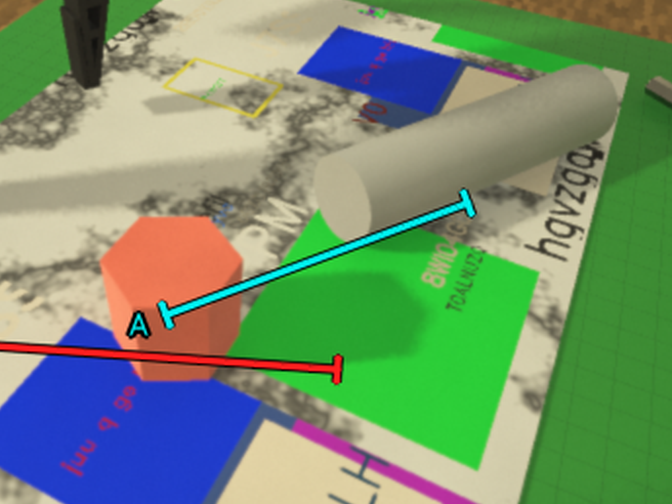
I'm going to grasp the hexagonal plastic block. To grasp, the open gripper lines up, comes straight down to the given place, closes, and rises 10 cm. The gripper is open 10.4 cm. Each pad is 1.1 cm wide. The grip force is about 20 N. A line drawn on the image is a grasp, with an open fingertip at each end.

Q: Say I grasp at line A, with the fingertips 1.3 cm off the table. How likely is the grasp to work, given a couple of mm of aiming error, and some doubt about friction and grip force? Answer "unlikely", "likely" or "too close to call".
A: unlikely
